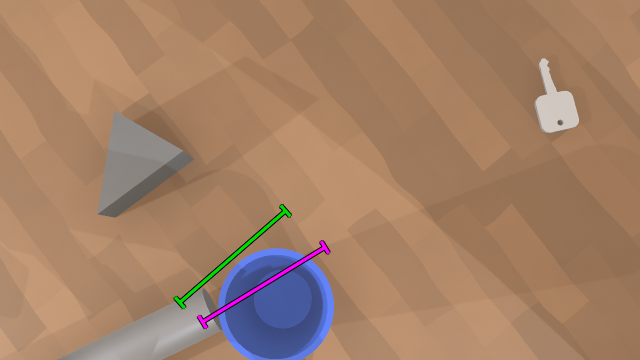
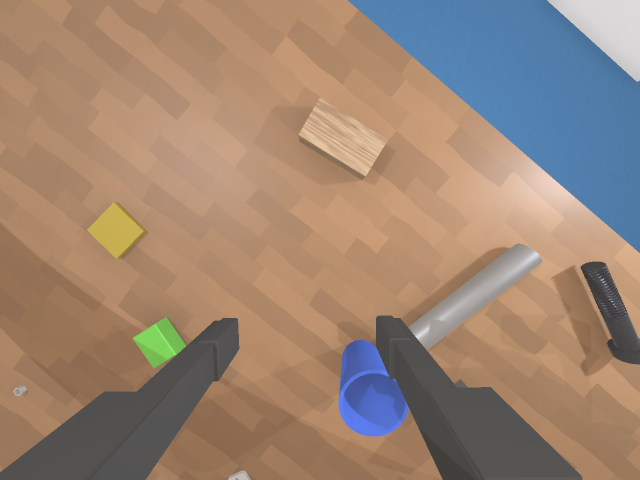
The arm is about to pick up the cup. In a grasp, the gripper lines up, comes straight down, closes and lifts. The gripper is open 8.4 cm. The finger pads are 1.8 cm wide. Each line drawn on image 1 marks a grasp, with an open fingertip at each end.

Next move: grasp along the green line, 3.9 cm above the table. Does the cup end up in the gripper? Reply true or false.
false
